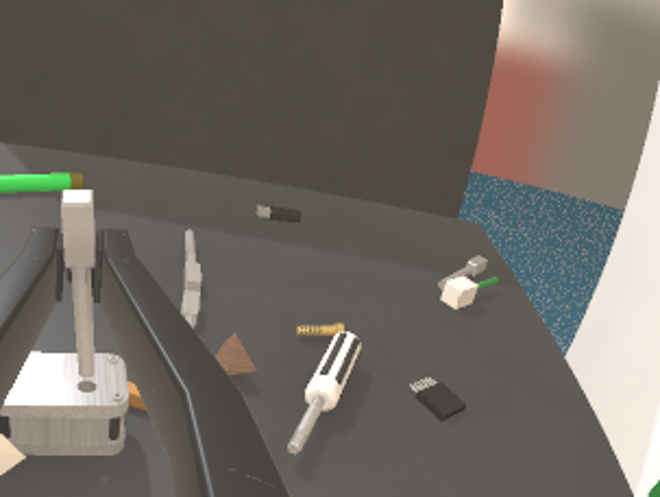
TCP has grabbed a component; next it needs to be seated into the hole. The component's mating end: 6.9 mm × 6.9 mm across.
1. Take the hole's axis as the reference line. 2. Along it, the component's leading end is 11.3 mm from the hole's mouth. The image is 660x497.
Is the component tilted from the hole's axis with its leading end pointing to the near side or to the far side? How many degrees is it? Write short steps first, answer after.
If it were straight, the component would be seen about 51° from end-on
It's seen about 42° from end-on
Its rear end leans 51 - 42 = 9° to the near side, so its leading end points to the far side
Final answer: Far side, 9 degrees

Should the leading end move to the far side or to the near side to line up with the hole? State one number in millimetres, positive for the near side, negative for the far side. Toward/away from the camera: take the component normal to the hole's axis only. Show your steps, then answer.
Leading end at (87, 371), hole at (87, 386)
Gap along the axis ≈ 11.3 mm
Pushed straight in, it lands at (86, 392)
Its miss has a component of 5.7 px to the near side
Scale that way ≈ 1.51 px/mm
Offset = 5.7 / 1.51 = 3.8 mm
Final answer: -3.8

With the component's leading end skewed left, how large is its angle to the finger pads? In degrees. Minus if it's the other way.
-4

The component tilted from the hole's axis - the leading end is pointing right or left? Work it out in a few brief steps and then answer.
Leading end at (87, 371)
50 mm back along its center line: (81, 278)
If it were straight, that would be at (91, 267)
The difference has a component of 9.2 px left
At about 2.74 px/mm, that's 9.2 / 2.74 = 3.4 mm
Its rear end leans asin(3.4 / 50) = 4° that way, so its leading end points right
Final answer: Right
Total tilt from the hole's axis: 10 degrees
